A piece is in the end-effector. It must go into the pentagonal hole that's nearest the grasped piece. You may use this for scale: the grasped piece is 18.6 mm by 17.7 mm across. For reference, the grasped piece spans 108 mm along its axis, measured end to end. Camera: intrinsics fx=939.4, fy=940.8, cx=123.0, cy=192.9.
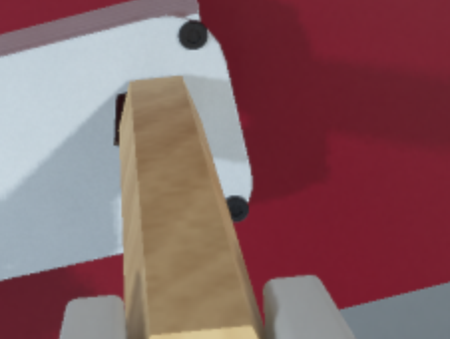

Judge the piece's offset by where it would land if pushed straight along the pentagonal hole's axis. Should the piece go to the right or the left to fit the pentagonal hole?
It should go to the left.
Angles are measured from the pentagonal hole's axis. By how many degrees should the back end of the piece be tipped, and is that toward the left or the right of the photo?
3°, toward the left.
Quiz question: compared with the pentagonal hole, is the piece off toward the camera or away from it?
Toward it
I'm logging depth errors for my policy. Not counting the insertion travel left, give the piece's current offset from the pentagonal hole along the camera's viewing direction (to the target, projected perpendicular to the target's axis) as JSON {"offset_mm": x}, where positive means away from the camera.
{"offset_mm": -3}
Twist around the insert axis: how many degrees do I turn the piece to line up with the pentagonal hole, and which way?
9°, counterclockwise
